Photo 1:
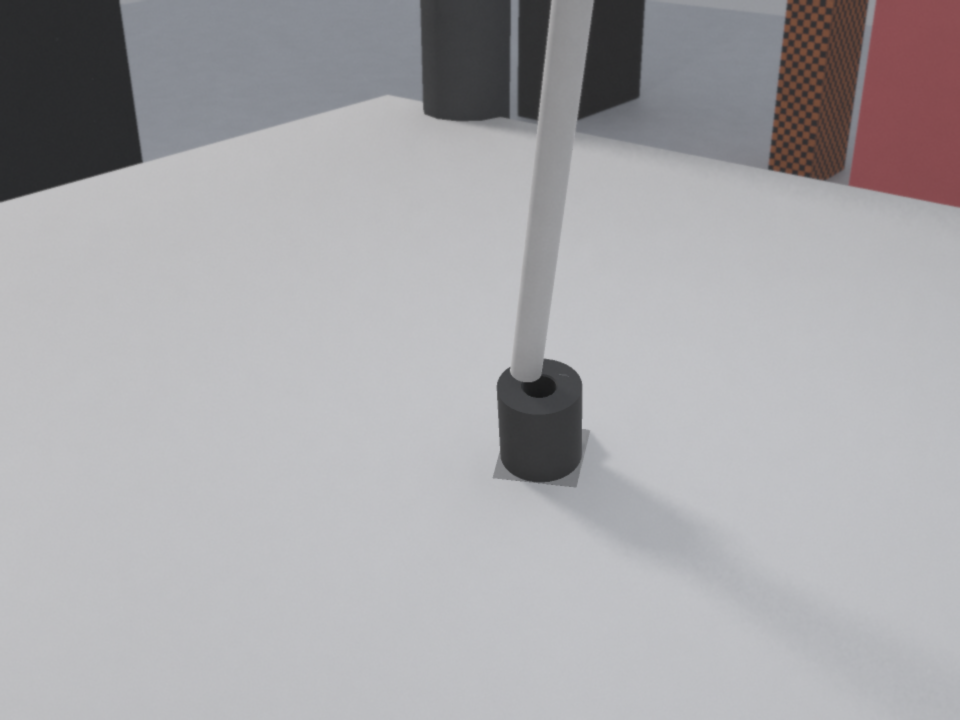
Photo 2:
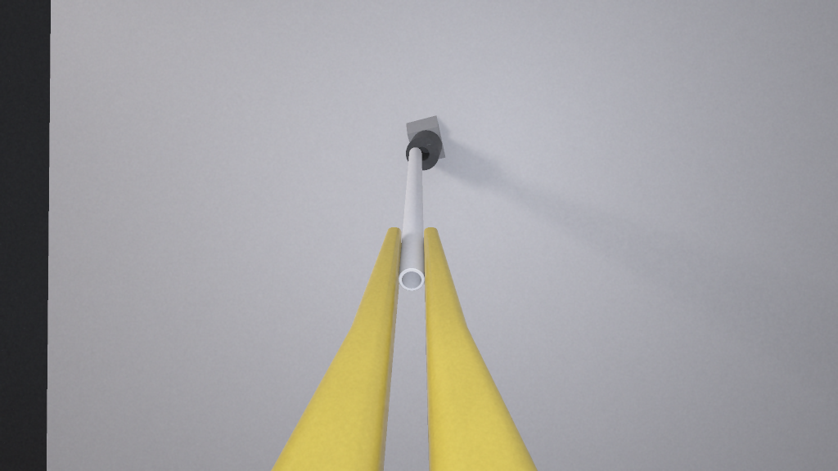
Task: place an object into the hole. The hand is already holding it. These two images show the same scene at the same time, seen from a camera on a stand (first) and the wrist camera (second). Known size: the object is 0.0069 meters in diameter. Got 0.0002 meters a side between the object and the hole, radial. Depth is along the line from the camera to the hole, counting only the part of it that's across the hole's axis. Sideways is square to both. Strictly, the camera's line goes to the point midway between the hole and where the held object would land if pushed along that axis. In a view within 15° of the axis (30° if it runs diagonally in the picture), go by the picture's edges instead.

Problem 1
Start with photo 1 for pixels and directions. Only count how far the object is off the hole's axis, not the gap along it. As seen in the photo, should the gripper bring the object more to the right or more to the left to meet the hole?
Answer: It should bring it more to the right.

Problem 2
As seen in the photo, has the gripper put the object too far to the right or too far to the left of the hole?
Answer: It has put it too far to the left.

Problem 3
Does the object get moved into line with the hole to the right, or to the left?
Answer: right

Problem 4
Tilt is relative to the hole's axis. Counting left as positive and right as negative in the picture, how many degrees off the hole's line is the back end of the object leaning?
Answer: -7°

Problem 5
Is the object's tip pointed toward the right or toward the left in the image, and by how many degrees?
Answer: Toward the left, 7°

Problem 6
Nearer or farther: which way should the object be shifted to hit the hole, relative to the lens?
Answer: Nearer

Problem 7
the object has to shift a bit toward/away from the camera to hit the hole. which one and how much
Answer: toward, 2.2 mm

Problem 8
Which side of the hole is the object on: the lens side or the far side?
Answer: the far side

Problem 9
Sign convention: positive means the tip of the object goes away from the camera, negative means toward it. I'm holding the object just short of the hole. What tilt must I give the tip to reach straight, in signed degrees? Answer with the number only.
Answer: -3

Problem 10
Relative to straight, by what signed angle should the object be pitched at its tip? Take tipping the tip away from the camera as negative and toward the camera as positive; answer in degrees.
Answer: +3°
